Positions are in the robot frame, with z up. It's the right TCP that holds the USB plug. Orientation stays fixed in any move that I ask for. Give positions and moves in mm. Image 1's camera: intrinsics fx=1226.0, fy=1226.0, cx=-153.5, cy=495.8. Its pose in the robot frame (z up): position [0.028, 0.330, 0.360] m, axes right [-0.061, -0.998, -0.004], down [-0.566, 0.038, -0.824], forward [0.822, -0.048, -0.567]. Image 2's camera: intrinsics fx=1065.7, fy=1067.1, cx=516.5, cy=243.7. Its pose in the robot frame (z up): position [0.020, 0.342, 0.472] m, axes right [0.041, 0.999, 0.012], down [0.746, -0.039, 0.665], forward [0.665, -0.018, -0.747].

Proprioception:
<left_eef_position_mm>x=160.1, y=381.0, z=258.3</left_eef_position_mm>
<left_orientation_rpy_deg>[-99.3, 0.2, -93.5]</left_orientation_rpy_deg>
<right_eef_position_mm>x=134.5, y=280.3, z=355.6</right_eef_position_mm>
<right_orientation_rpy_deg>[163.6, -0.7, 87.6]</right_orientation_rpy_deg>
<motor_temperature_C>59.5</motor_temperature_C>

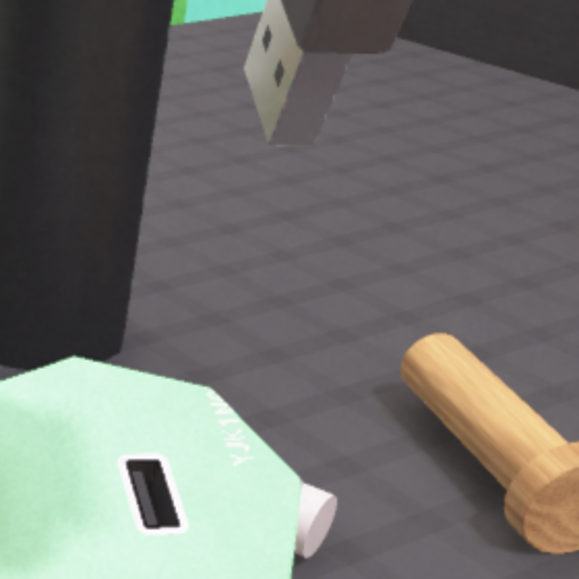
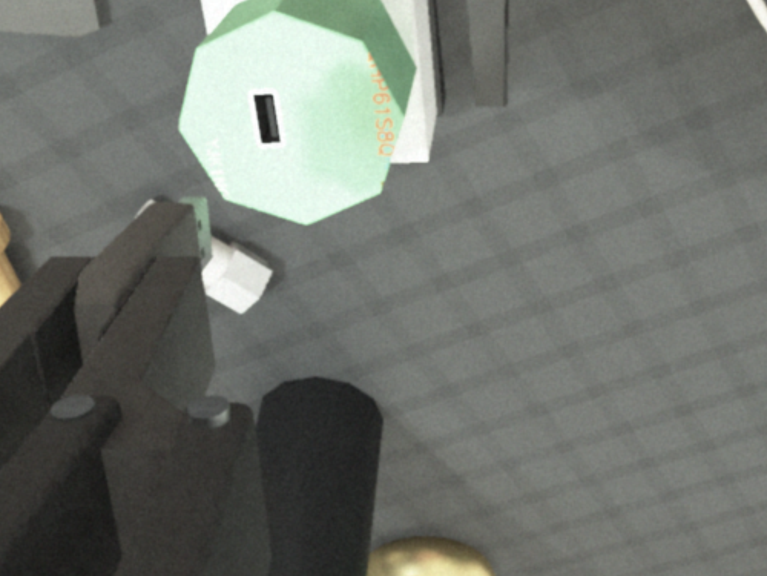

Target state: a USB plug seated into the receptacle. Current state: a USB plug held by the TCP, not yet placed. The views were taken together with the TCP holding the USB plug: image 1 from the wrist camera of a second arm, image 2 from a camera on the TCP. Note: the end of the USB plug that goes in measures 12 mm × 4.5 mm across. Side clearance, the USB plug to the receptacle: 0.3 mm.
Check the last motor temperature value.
59.5 C

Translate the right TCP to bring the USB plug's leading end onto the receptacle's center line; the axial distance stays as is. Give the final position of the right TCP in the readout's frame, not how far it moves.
x=135.9, y=280.9, z=355.9

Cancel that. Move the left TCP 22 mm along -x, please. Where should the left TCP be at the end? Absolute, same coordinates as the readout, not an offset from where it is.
x=138.1, y=381.0, z=258.3
